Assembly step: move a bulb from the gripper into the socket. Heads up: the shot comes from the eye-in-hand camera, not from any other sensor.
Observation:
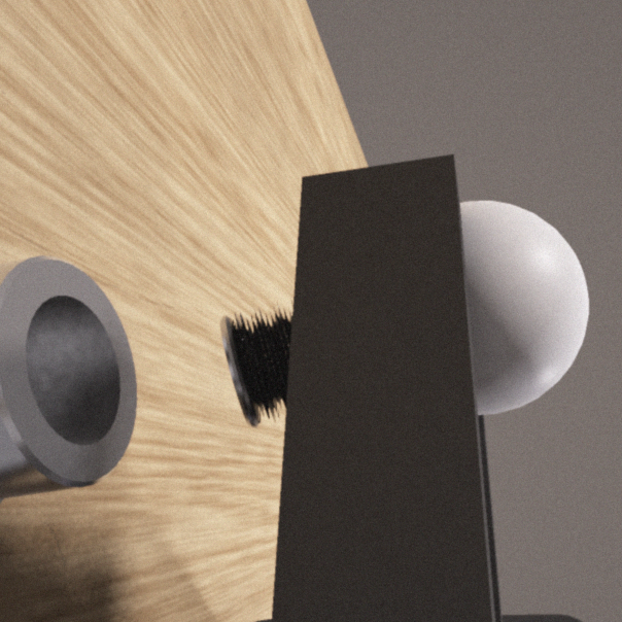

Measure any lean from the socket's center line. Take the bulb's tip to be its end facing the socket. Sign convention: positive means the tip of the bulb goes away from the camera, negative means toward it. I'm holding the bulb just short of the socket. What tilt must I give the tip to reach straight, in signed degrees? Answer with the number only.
16
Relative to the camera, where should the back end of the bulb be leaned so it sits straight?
Toward the camera
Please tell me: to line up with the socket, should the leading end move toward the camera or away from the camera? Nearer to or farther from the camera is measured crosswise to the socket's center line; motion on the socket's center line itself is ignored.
toward
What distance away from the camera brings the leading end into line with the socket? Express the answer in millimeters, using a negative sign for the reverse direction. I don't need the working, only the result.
-10
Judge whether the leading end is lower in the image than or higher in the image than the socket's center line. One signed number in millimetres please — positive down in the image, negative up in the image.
3
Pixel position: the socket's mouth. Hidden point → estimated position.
(78, 370)
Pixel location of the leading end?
(235, 373)
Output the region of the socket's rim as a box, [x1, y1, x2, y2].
[25, 296, 120, 445]
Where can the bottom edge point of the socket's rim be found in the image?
(92, 444)
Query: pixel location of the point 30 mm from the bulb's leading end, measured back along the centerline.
(517, 299)
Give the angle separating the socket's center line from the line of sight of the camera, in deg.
58°
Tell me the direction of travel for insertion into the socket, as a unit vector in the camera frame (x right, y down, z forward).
[-0.98, 0.16, 0.13]
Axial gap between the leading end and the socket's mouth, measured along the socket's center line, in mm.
10 mm
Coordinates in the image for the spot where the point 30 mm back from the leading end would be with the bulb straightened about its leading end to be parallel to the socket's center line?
(542, 322)
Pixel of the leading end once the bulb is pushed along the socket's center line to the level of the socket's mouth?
(143, 388)
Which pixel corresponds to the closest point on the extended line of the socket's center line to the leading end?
(186, 351)
